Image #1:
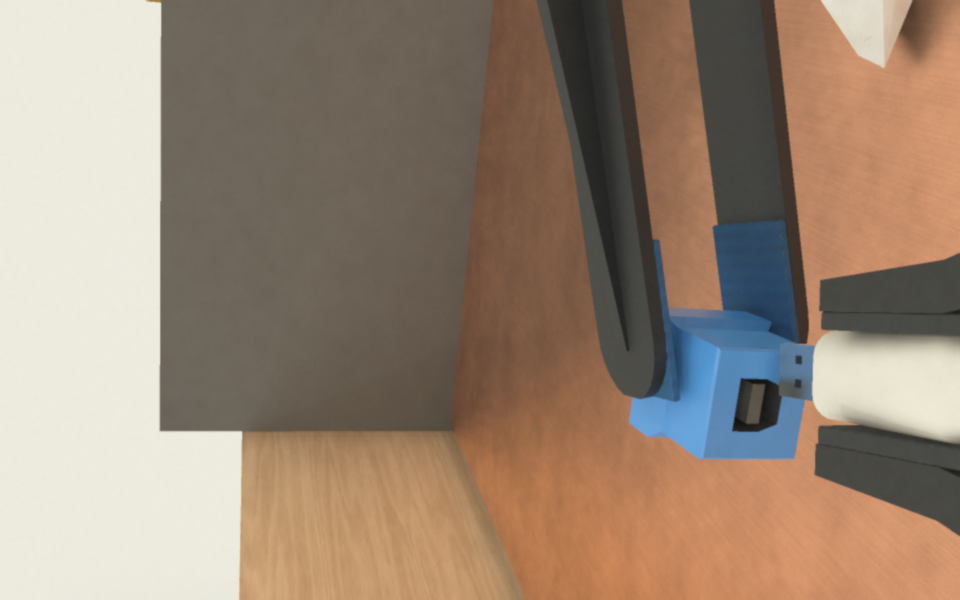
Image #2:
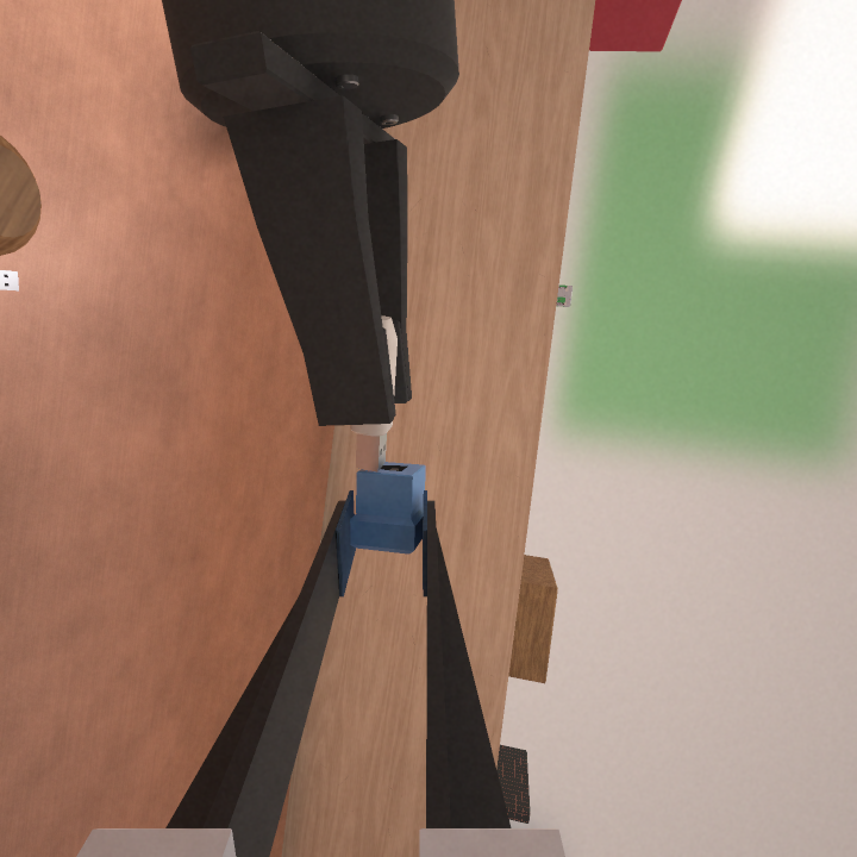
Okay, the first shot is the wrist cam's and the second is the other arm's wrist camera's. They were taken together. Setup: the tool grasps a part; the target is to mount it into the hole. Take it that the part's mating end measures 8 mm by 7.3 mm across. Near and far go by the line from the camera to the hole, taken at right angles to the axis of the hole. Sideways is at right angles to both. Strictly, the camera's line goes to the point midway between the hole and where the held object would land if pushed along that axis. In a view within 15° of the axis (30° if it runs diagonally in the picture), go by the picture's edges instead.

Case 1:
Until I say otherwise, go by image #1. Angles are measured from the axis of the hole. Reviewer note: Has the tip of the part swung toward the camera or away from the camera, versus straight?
The tip has swung 9° away from the camera.
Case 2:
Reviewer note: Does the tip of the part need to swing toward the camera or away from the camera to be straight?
The tip needs to swing 9° toward the camera.
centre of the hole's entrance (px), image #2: [392, 467]
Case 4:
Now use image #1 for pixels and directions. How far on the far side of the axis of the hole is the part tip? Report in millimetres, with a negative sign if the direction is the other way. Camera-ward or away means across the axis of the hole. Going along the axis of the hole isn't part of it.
3
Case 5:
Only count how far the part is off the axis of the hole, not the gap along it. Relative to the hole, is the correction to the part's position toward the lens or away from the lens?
Toward the lens
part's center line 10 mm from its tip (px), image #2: [371, 434]
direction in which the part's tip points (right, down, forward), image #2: [-0.08, 0.94, 0.34]
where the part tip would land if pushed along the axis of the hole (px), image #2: [369, 470]
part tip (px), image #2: [370, 465]
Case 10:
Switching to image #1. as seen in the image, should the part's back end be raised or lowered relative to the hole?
it should be lowered.
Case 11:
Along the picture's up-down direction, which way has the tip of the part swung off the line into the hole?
Downward
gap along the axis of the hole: 1 mm
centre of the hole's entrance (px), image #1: [758, 405]
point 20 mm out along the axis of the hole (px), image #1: [838, 450]
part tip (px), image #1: [800, 369]
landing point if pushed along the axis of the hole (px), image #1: [794, 367]
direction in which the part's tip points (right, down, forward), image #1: [-0.22, 0.01, 0.98]
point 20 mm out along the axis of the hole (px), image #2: [394, 404]
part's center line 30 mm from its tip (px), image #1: [927, 384]
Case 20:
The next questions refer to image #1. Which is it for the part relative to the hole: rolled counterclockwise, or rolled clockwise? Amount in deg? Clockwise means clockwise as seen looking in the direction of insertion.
counterclockwise, 2°
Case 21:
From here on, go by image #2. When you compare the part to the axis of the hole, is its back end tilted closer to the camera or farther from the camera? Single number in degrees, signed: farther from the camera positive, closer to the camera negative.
-13
